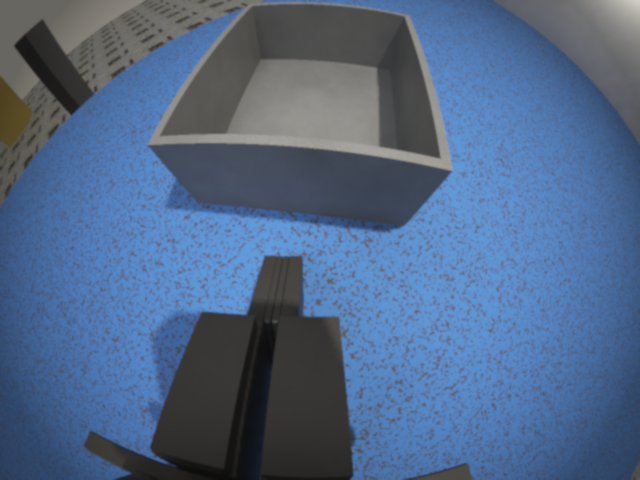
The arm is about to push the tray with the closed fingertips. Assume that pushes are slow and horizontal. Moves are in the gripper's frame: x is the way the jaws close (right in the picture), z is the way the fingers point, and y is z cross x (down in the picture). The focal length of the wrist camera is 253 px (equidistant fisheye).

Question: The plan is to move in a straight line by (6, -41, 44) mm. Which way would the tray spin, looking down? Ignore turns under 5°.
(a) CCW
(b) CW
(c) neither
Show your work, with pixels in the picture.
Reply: The push goes from (285, 279) to (303, 157).
In the picture, it goes mostly up.
The center of mass is at (313, 93). Projected to the push's height, it's at (313, 103).
The push's line passes through the center of mass.
Pushing up, through the center of mass, slides it with almost no turn.
Answer: c

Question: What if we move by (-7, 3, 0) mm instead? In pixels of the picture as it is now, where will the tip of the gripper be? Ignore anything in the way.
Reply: (270, 285)
